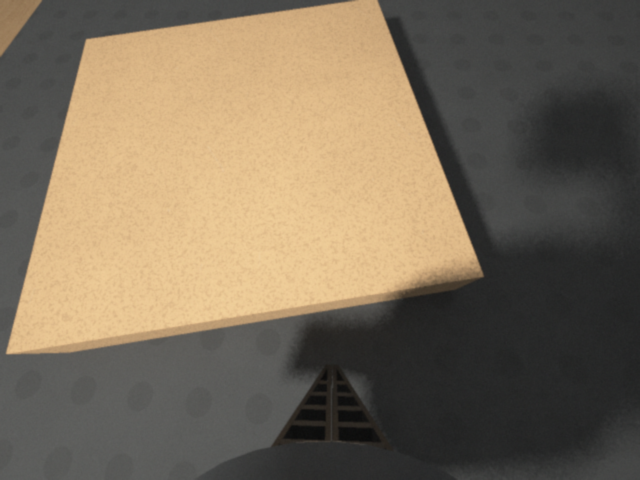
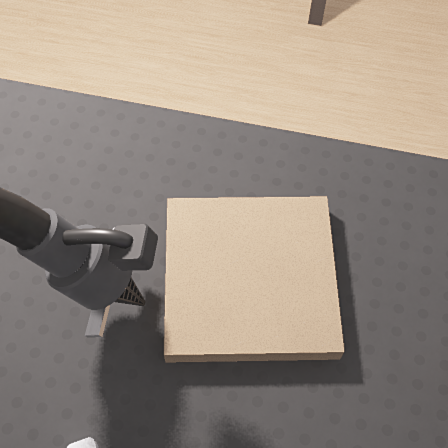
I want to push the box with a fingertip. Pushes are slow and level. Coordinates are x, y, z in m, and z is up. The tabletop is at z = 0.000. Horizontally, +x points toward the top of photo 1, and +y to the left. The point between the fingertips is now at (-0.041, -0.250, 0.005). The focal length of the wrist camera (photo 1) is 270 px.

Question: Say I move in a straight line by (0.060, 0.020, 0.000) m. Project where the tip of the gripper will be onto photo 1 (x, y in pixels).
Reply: (289, 236)

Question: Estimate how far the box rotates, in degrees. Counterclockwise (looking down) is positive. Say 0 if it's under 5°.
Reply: 0
